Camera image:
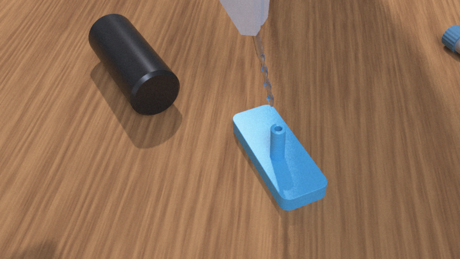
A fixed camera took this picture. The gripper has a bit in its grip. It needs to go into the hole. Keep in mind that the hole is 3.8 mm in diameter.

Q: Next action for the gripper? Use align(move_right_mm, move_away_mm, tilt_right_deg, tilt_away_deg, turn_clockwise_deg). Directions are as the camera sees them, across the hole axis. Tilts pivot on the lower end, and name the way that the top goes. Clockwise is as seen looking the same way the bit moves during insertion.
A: align(3.7, -10.1, 10, 1, 0)
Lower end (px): x=271, y=104
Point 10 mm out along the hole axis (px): x=278, y=113
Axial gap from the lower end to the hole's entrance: 6.4 mm
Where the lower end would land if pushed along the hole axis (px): x=271, y=114
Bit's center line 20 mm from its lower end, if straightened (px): x=272, y=73
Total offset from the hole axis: 10.7 mm
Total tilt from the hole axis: 10°
